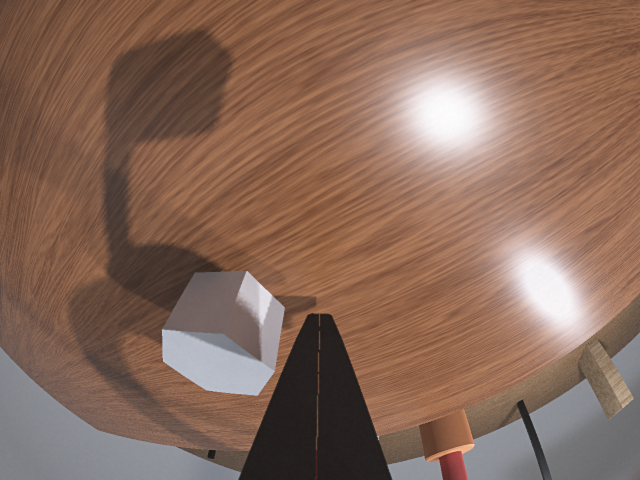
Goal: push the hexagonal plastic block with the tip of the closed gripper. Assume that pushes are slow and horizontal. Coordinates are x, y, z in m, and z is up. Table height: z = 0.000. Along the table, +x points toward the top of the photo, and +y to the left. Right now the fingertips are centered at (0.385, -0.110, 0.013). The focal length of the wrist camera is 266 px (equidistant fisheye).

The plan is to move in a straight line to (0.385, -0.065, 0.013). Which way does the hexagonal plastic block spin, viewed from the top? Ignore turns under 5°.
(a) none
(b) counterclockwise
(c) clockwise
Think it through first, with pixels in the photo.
The push goes from (319, 317) to (234, 313).
In the photo, it goes mostly left.
The center of mass is at (223, 335). Projected to the push's height, it's at (227, 324).
The push's line passes above the center of mass.
Pushing left, above the center of mass, turns it counterclockwise.
Answer: b

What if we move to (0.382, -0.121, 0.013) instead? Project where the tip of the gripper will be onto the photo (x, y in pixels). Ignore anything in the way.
(341, 320)

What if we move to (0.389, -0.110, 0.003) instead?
(320, 298)
